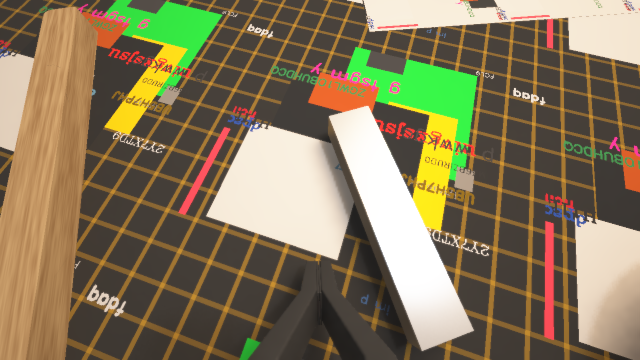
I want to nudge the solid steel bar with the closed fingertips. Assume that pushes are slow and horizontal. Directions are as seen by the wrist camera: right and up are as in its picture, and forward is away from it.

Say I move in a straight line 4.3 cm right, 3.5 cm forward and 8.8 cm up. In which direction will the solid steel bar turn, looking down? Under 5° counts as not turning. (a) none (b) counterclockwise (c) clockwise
c

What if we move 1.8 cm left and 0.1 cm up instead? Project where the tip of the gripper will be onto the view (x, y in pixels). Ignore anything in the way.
(284, 272)
